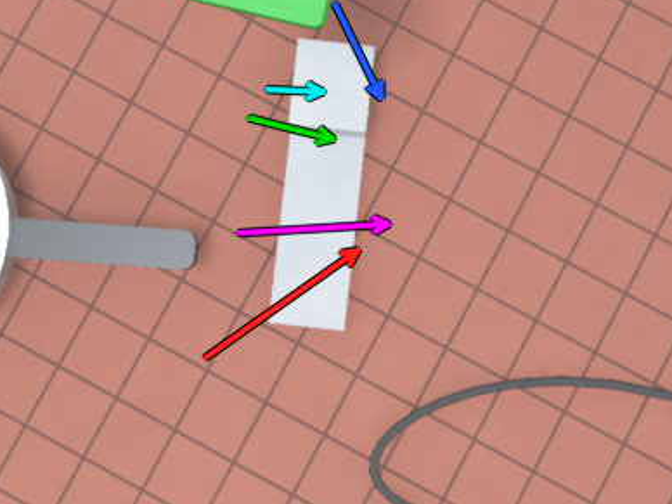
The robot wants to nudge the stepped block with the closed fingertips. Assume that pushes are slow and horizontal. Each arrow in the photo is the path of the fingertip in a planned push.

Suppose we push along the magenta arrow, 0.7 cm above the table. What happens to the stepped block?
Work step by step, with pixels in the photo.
The push goes from (239, 233) to (388, 224).
In the photo, it goes mostly right.
The center of mass is at (326, 147).
The push's line passes below the center of mass.
Pushing right, below the center of mass, turns it counterclockwise.
Answer: It slides, and turns counterclockwise by about 45° (seen from above).
